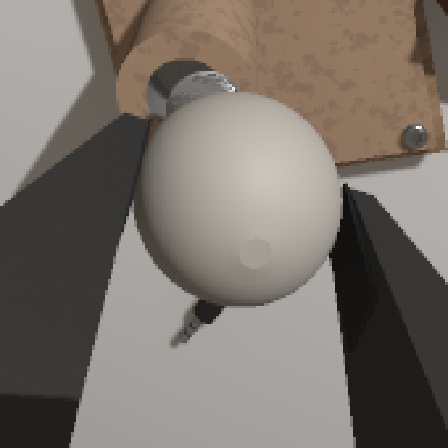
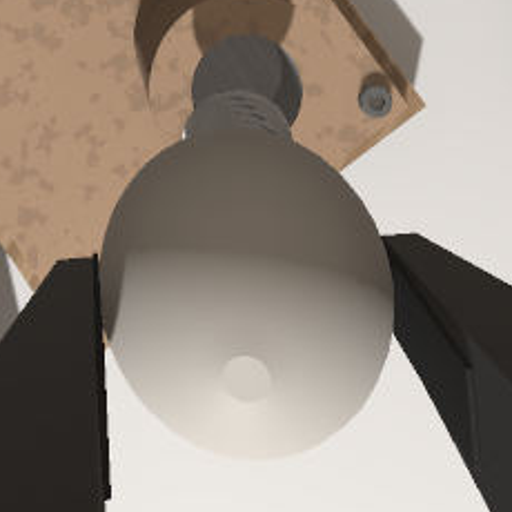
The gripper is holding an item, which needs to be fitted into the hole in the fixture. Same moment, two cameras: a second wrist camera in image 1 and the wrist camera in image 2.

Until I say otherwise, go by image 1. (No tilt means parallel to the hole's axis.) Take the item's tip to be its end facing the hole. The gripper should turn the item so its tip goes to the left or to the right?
So the tip goes to the right.
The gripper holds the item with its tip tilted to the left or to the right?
The tip is tilted to the left.
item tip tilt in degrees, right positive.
-10
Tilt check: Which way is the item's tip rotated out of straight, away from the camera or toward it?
The tip is rotated 7° away from the camera.
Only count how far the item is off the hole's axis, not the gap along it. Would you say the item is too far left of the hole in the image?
No
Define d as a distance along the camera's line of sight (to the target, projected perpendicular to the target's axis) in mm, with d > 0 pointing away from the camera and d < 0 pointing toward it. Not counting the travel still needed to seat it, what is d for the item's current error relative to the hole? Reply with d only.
-3.8
